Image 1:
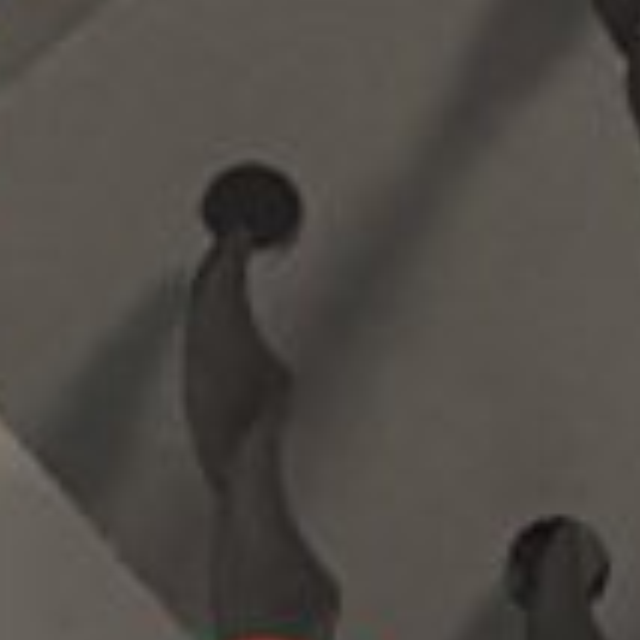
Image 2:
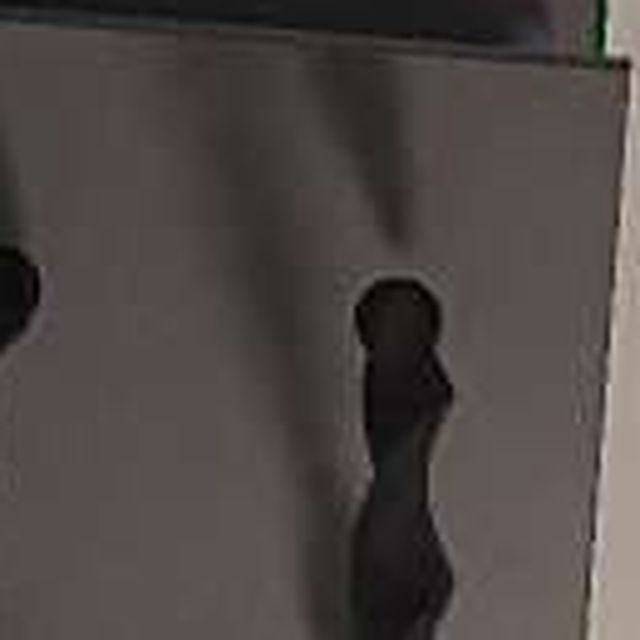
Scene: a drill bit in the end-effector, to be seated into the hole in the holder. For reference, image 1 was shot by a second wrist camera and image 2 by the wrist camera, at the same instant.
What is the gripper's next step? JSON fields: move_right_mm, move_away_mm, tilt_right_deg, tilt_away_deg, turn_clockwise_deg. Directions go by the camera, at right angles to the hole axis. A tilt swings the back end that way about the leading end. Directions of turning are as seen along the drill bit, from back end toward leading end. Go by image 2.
{"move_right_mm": -0.8, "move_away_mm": 1.7, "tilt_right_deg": 4, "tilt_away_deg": -4, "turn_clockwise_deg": 0}
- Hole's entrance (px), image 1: (251, 215)
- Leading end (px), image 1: (220, 274)
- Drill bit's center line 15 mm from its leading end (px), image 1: (251, 457)
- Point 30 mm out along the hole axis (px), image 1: (258, 614)
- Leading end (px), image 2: (411, 332)
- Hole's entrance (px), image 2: (398, 321)
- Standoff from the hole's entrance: 4.3 mm
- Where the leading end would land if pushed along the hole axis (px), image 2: (408, 295)
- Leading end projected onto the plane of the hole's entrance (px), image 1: (220, 229)
